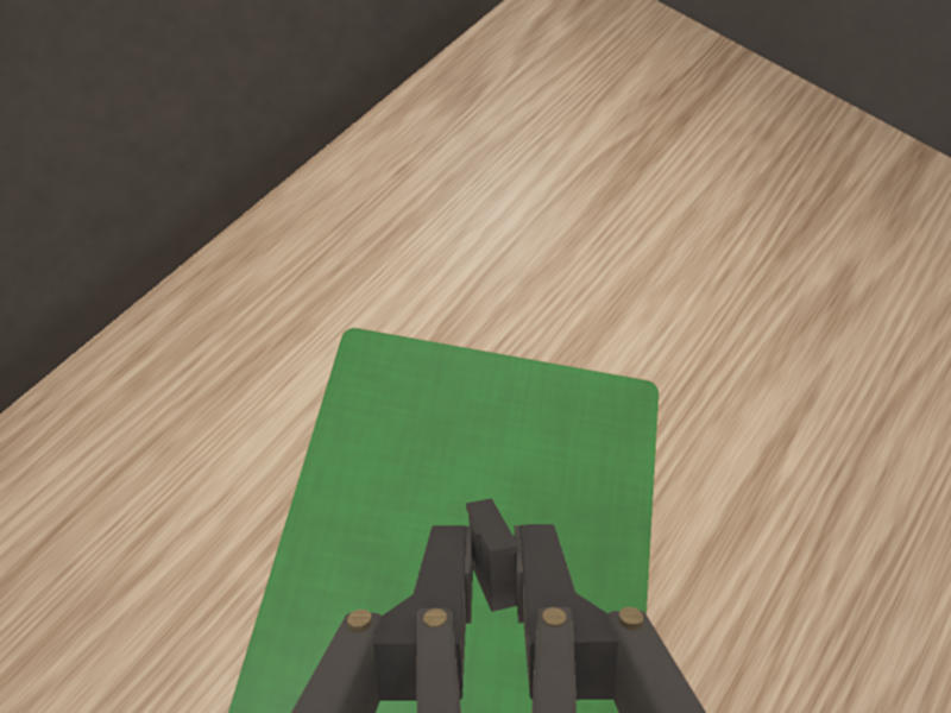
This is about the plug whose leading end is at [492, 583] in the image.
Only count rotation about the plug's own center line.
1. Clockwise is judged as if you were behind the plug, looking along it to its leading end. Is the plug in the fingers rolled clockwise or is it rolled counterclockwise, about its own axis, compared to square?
counterclockwise
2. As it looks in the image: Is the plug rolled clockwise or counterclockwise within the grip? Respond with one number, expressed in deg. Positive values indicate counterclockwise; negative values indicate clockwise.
16.9
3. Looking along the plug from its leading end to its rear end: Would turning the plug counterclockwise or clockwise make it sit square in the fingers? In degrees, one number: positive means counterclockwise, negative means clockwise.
16.9
